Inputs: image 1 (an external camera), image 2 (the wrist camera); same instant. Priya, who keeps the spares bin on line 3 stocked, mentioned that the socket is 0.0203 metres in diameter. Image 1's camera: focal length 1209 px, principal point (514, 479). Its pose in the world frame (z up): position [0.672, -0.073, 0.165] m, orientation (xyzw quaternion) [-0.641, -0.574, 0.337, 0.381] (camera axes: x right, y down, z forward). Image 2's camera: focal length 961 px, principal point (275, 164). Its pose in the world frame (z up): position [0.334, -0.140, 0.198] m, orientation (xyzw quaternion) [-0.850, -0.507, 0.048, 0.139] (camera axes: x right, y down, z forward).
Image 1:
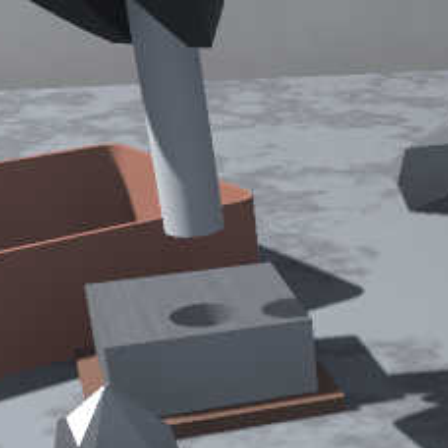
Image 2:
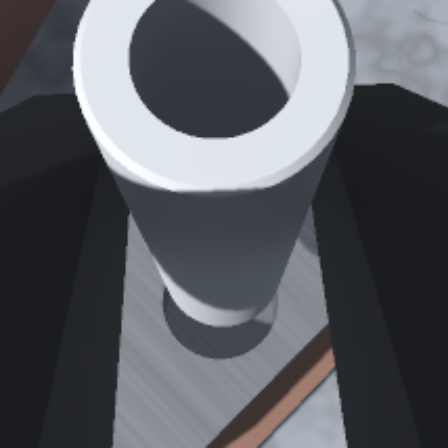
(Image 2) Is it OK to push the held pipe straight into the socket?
Yes. It's lined up and straight, so guide it straight in.
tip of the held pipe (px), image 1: (194, 227)
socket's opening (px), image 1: (203, 314)
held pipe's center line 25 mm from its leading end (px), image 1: (181, 143)
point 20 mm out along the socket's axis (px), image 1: (195, 252)
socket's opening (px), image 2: (220, 300)
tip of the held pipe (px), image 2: (223, 267)
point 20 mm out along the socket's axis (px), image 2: (221, 281)
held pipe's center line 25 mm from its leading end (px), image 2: (222, 237)
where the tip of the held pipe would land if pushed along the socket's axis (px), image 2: (221, 295)
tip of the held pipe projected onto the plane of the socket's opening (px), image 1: (205, 314)
